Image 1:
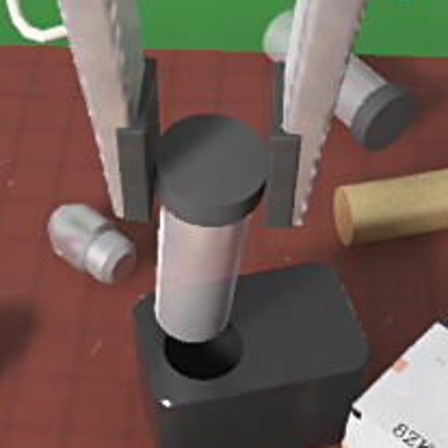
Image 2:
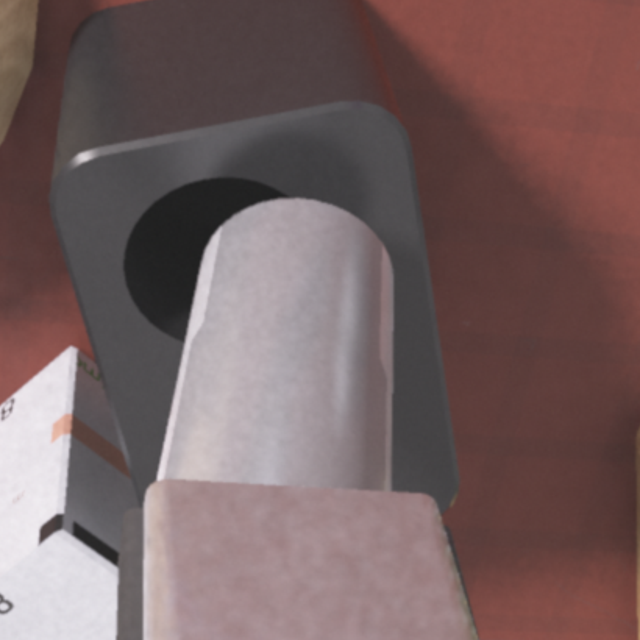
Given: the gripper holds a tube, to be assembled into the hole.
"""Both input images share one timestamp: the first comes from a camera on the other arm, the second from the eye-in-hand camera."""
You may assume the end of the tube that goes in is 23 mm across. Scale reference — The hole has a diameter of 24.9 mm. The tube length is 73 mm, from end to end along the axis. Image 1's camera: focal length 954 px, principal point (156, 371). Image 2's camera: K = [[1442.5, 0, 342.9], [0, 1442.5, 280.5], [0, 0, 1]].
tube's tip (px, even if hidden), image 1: (192, 310)
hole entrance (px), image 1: (203, 346)
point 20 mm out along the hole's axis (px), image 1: (203, 307)
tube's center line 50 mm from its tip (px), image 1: (204, 215)
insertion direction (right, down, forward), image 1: [0.04, 0.56, 0.83]
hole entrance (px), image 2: (224, 265)
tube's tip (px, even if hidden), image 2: (297, 275)
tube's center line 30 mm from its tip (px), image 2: (279, 442)
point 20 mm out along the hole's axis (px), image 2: (231, 356)
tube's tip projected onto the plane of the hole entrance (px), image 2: (292, 243)
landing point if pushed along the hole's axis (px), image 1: (192, 325)

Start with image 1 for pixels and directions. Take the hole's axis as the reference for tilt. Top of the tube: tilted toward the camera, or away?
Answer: Toward

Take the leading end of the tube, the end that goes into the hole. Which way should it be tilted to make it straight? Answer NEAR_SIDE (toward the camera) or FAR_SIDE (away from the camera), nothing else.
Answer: NEAR_SIDE

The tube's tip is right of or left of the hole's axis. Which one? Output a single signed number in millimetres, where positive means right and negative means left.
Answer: -3.4

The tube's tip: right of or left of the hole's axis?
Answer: left

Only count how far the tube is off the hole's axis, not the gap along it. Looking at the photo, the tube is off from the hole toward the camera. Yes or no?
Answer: No

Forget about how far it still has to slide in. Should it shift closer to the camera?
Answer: Yes

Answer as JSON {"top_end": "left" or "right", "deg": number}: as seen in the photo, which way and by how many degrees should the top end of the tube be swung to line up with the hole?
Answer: {"top_end": "left", "deg": 4}

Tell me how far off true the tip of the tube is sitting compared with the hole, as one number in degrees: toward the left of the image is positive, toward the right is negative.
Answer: 4°
